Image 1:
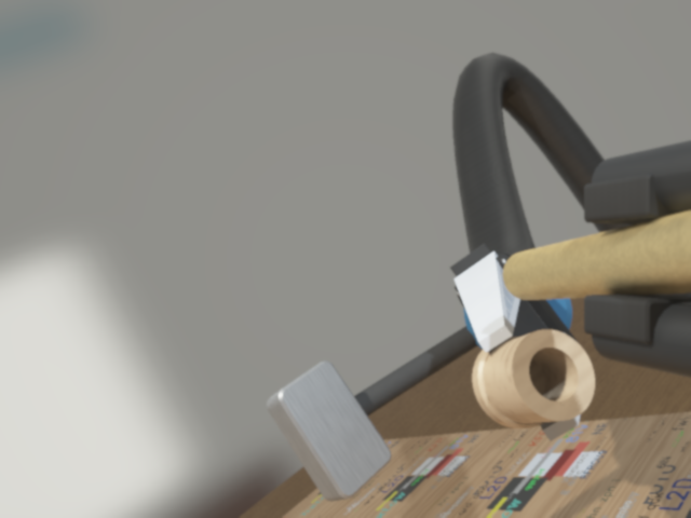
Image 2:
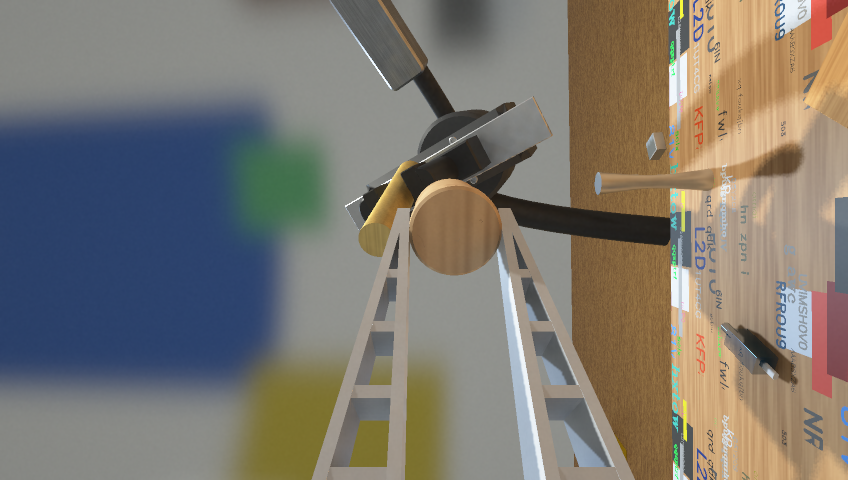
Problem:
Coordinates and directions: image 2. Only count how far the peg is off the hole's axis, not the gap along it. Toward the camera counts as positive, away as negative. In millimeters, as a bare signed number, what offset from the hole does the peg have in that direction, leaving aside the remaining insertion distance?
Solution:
-10.8
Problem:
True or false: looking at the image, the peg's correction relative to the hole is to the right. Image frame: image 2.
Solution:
True
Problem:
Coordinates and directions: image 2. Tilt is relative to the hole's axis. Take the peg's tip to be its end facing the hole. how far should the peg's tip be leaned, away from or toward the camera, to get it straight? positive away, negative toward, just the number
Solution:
-10°
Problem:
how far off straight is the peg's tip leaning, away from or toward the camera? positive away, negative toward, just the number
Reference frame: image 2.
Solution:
+10°
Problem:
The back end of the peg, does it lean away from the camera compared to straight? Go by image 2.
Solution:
No
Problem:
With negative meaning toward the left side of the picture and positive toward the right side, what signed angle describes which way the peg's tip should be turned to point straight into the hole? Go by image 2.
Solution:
+9°
